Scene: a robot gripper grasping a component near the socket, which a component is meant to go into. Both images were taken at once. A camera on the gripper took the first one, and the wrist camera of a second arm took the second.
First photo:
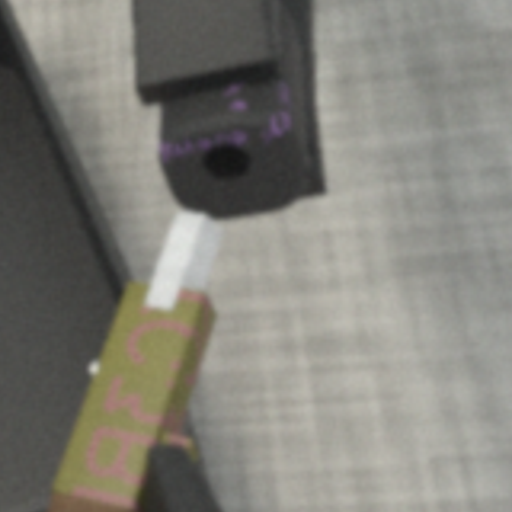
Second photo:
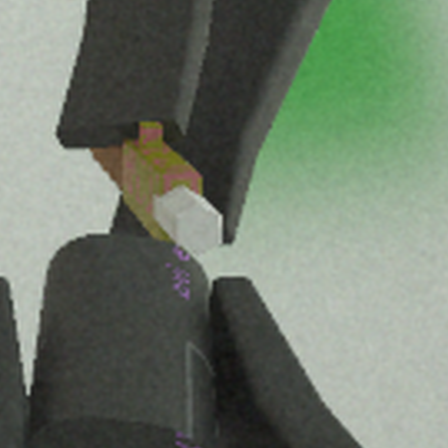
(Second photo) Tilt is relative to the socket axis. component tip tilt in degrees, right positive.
11
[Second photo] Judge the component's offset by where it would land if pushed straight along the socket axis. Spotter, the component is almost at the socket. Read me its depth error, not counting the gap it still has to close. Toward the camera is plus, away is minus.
-2 mm
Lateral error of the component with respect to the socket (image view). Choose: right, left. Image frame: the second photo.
Right
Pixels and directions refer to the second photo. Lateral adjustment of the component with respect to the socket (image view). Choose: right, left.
Left
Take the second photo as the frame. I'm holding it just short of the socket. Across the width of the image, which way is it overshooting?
To the right.
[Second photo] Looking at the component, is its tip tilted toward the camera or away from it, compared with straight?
toward
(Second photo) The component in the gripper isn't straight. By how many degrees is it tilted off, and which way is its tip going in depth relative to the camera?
18°, tip toward the camera
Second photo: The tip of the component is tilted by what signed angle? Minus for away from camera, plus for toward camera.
+18°
